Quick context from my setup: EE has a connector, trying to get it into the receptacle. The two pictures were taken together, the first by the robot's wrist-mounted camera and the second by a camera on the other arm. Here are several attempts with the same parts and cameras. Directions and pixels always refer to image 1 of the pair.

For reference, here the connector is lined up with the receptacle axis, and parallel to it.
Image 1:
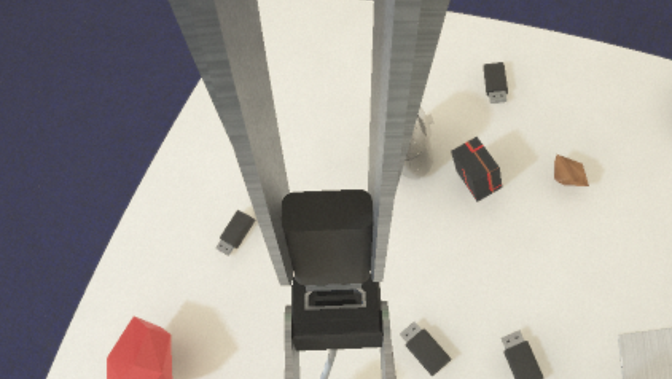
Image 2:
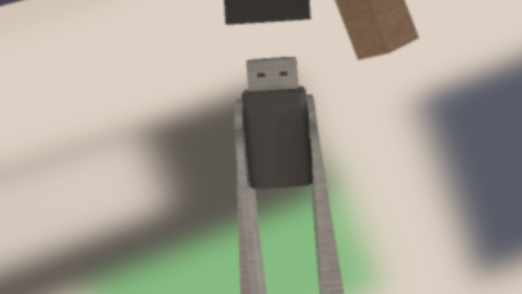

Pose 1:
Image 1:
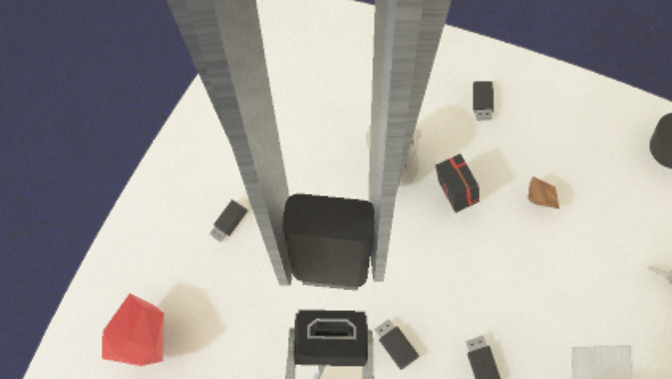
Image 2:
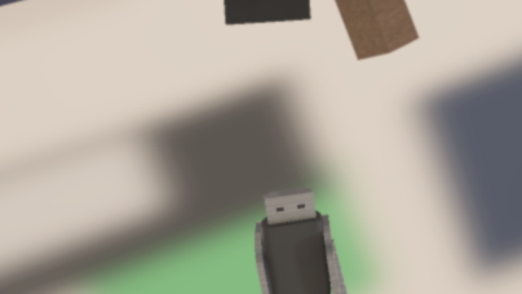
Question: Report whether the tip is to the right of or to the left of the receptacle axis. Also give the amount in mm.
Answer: left, 2 mm
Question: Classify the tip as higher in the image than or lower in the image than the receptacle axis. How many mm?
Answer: 0 mm

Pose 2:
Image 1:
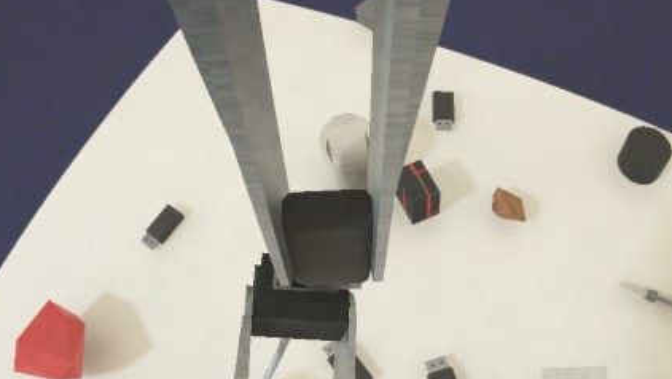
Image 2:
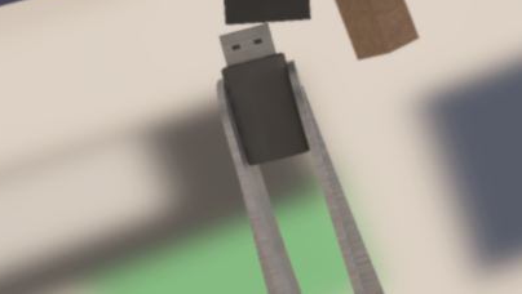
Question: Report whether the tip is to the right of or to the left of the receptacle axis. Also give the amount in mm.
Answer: right, 7 mm

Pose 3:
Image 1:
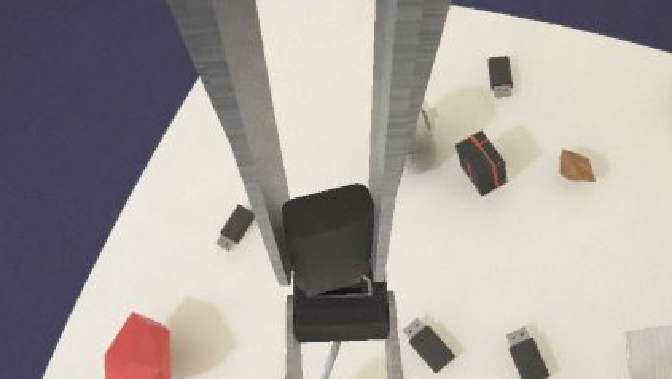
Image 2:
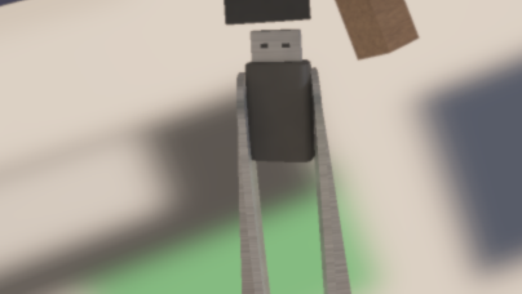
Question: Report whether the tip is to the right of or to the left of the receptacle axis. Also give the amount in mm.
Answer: left, 2 mm

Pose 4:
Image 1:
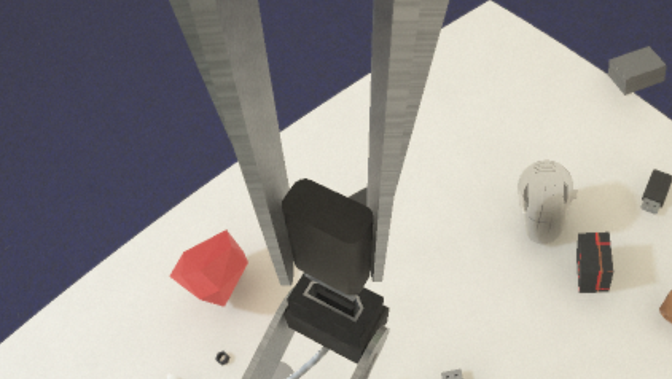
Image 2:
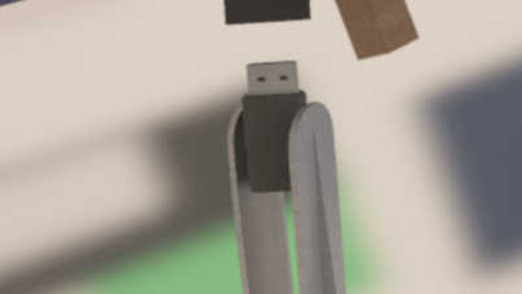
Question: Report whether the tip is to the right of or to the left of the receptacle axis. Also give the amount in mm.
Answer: 0 mm
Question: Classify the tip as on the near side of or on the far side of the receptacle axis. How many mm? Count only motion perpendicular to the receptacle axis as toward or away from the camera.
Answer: 0 mm
